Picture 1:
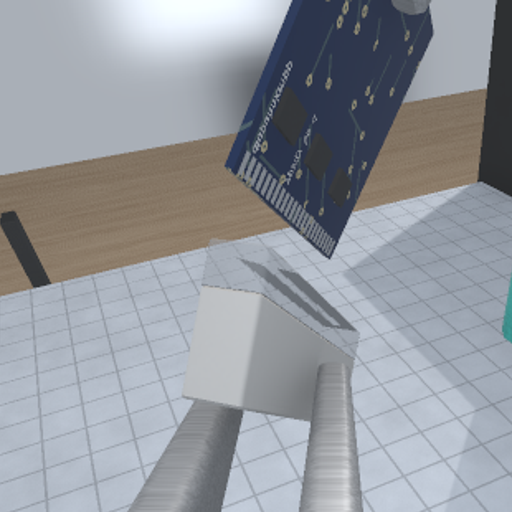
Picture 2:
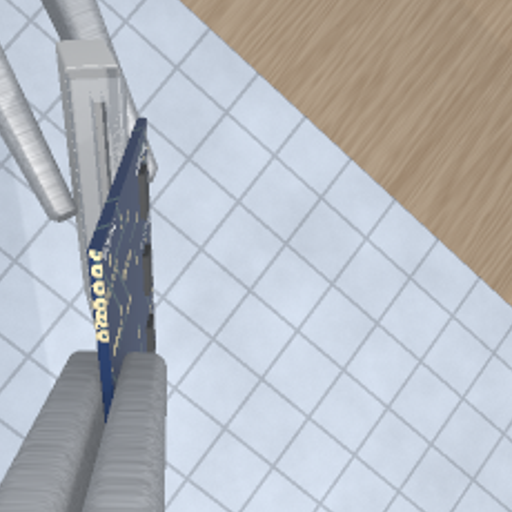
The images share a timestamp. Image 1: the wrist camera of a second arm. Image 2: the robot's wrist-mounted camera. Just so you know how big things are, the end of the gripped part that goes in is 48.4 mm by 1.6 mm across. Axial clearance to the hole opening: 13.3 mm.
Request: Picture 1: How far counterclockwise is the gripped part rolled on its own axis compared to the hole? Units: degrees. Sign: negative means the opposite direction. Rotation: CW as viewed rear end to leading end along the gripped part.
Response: 0
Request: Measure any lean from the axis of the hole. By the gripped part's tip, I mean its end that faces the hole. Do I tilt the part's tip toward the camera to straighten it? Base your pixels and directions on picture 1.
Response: Yes.
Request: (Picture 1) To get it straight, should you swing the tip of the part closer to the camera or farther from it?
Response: closer
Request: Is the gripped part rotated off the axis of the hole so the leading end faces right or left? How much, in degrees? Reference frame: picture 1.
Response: left, 14 degrees
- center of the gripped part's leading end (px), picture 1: (288, 223)
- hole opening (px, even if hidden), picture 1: (303, 296)
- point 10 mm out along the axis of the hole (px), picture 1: (313, 246)
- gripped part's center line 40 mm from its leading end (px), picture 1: (380, 15)
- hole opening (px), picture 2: (110, 227)
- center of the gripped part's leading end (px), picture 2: (148, 250)
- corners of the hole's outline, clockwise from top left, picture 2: (94, 103), (105, 102), (122, 325), (113, 326)
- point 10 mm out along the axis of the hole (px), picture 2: (118, 251)
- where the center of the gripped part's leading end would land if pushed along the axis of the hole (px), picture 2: (135, 218)
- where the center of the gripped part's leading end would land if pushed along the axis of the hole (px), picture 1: (276, 291)
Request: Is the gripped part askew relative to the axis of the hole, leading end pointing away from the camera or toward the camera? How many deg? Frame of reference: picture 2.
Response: away, 9 degrees
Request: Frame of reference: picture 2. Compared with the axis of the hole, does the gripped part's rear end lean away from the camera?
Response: no
